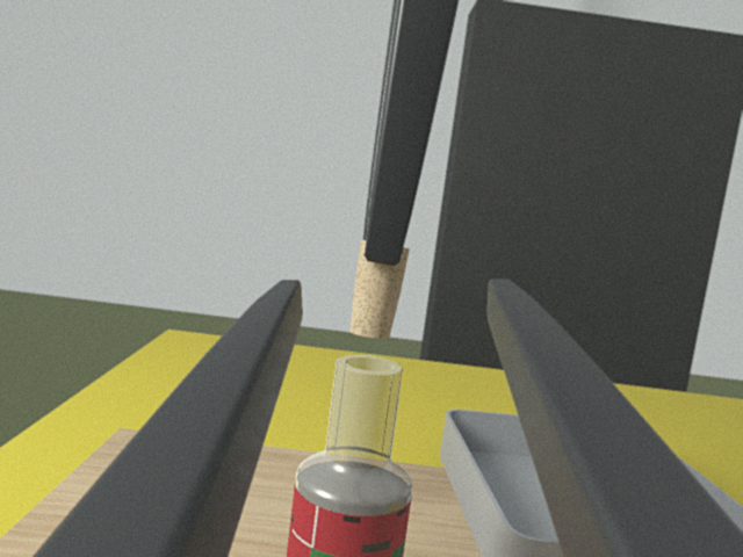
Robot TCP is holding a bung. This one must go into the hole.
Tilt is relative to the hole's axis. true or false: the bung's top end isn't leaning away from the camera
false
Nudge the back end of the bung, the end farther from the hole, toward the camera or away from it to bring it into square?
Toward the camera
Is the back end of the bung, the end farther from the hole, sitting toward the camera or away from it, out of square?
Away from it
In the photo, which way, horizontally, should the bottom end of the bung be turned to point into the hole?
Right
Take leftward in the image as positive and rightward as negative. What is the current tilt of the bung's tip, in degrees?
2°
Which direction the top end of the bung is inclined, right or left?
It is inclined to the right.
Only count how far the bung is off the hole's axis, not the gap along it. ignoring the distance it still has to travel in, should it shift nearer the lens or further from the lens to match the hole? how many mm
nearer the lens, 4.2 mm
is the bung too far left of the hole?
yes
